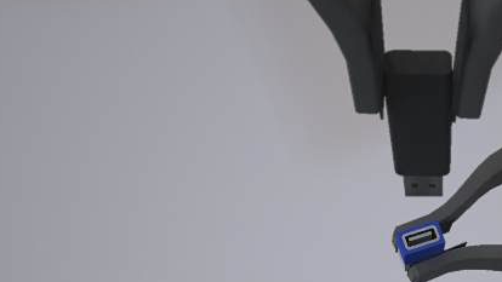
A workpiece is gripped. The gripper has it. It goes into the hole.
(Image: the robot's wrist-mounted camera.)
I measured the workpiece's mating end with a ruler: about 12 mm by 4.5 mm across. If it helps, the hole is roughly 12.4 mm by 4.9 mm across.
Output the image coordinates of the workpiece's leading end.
(424,191)
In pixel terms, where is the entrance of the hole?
(421,237)
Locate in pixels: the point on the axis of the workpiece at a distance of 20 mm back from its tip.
(421,146)
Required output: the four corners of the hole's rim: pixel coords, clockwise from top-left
(404,236), (433,227), (437,238), (408,247)
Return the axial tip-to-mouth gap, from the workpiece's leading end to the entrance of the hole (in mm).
41.3
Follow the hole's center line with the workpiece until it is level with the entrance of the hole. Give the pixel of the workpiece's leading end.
(421,237)
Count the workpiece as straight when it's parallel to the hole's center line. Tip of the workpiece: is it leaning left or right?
Right.
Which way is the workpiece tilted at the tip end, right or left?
Right
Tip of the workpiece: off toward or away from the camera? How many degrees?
Toward, 11.1°
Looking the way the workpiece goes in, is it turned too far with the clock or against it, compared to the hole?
With it
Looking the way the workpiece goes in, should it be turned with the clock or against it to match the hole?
Against it
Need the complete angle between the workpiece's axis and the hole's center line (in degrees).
11.8
